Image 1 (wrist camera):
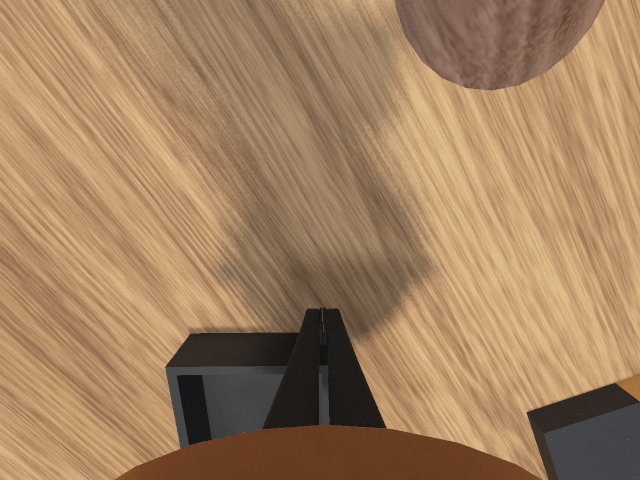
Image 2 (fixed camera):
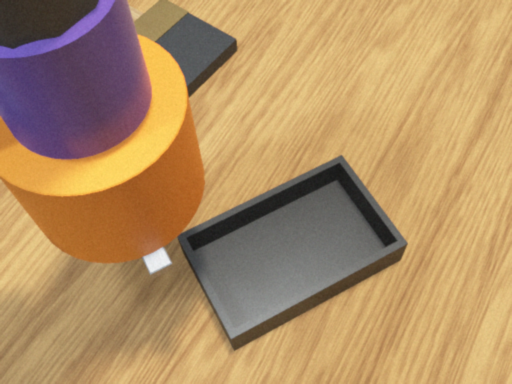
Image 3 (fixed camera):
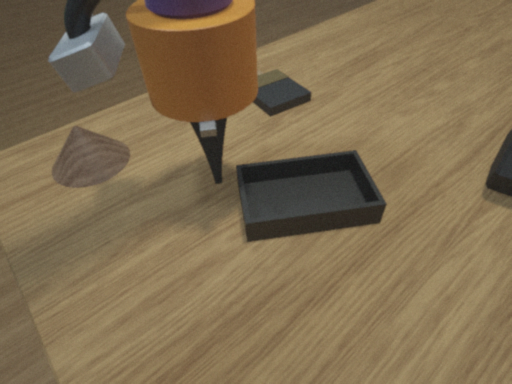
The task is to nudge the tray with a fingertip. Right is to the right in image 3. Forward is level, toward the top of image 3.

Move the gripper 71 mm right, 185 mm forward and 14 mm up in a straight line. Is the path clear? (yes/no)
yes
